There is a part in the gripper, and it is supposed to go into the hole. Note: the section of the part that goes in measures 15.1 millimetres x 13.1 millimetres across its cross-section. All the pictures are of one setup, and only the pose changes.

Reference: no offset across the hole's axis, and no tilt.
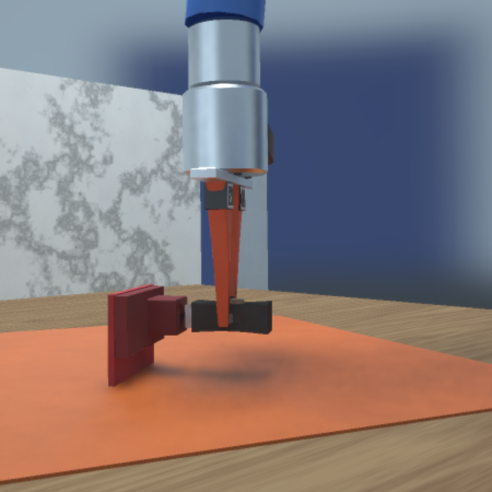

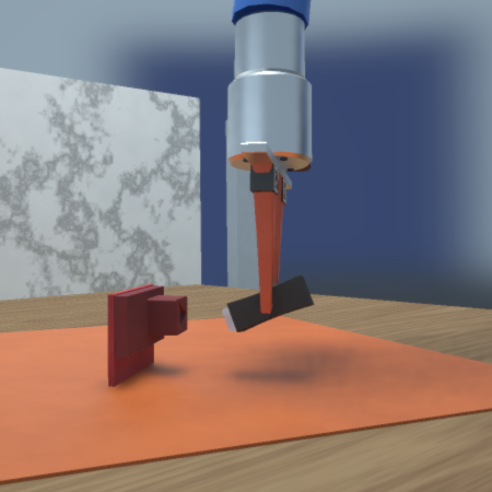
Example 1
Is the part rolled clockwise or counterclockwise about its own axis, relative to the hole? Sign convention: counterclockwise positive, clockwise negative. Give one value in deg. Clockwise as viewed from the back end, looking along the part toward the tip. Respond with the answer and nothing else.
-7.3
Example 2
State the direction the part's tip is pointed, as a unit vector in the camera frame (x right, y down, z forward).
[-0.90, 0.39, 0.22]

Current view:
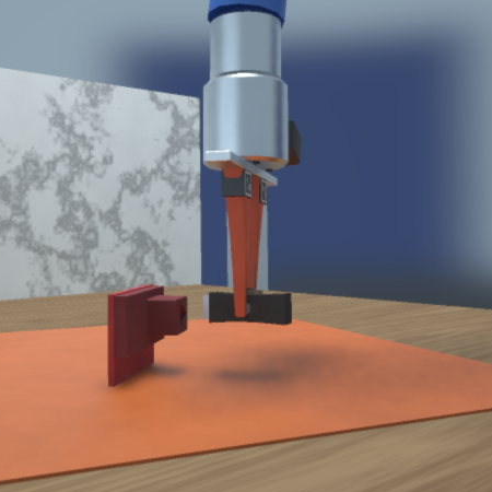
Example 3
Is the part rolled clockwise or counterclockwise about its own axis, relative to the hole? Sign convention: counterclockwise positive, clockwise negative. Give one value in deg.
-3.9
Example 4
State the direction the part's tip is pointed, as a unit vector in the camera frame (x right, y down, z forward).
[-0.94, 0.03, 0.34]

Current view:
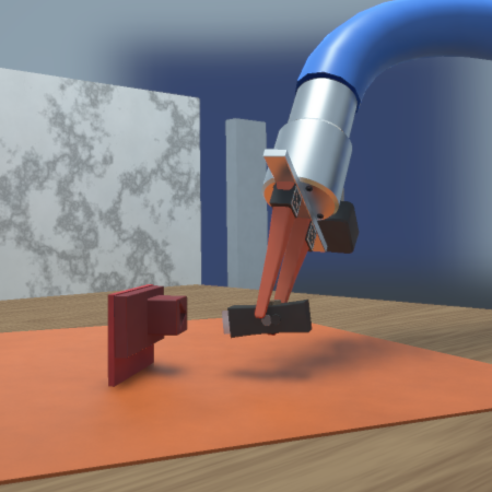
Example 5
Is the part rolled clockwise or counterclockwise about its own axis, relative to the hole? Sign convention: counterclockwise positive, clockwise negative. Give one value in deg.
-0.9
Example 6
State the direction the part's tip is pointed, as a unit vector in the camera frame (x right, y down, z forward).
[-0.95, 0.12, 0.29]

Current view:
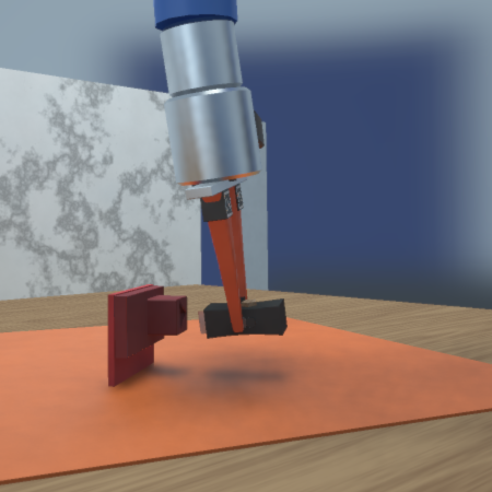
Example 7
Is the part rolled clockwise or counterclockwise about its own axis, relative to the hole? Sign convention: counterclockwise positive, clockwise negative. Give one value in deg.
7.9
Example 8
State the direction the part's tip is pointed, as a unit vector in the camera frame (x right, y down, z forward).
[-0.95, 0.10, 0.29]

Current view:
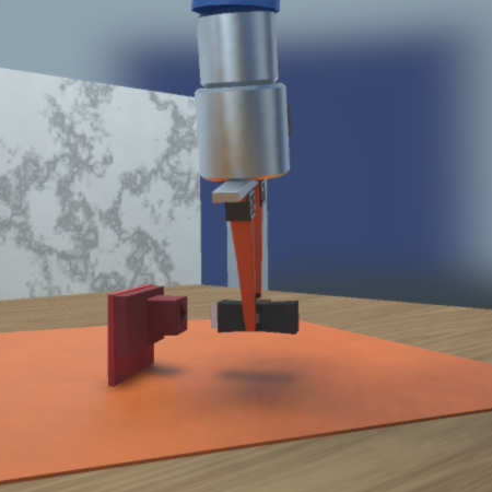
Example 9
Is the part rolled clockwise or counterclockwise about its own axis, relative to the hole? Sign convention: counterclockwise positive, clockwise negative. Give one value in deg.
0.0
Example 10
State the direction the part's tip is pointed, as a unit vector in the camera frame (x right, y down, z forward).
[-0.97, 0.03, 0.26]

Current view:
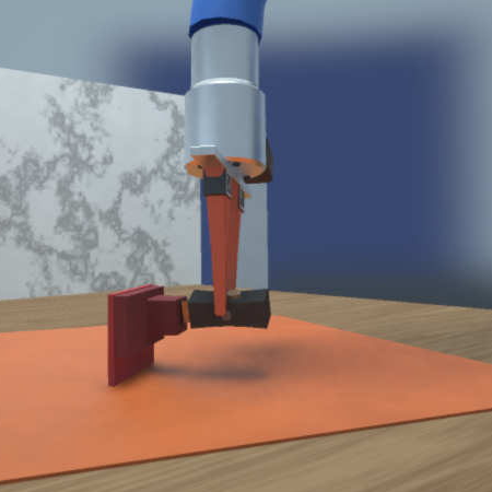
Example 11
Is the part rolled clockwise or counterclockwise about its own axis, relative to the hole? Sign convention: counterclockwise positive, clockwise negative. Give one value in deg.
19.2
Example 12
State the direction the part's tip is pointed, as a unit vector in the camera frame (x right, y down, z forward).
[-0.96, 0.05, 0.26]
